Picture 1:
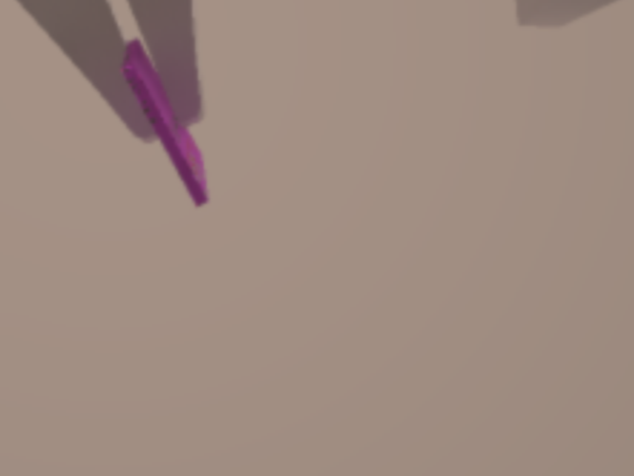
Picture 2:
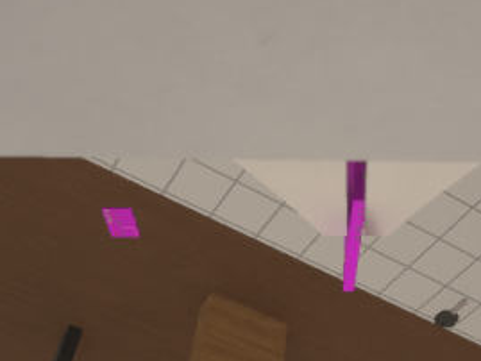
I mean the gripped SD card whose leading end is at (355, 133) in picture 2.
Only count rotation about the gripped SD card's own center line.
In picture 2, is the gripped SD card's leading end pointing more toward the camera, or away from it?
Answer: away
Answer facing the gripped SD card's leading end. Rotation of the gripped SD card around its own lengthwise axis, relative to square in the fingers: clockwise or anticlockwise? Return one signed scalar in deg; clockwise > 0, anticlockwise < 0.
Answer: -4
